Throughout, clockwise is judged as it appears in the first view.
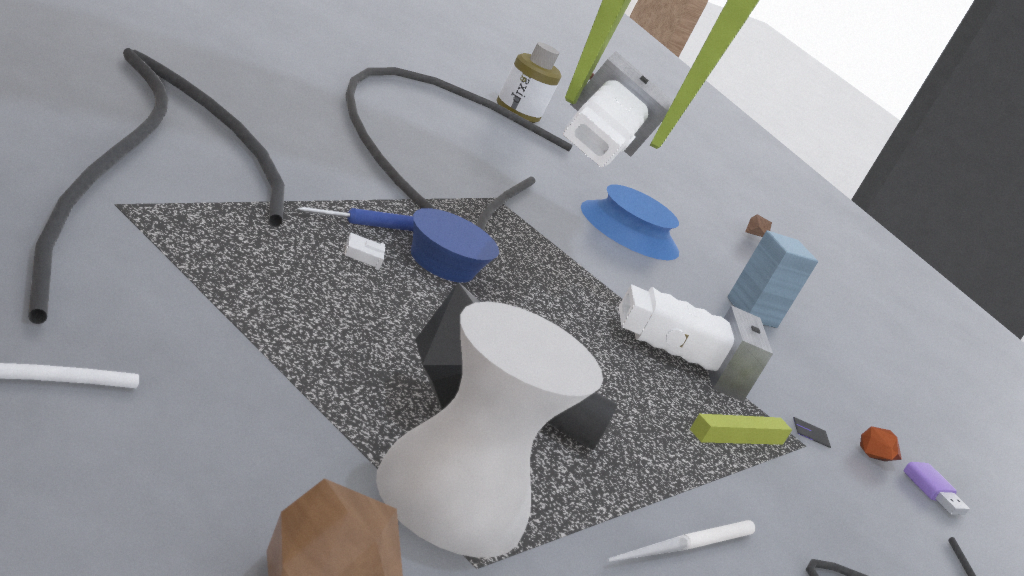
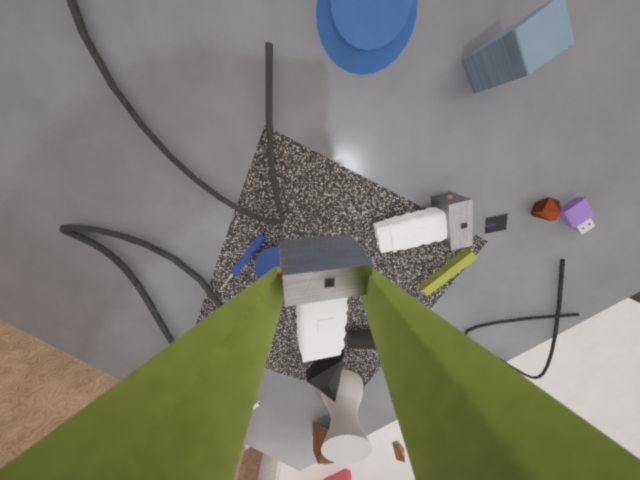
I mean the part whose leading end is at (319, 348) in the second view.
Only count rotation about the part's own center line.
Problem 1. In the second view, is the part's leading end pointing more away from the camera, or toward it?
away

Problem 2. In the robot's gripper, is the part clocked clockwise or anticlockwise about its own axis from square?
clockwise
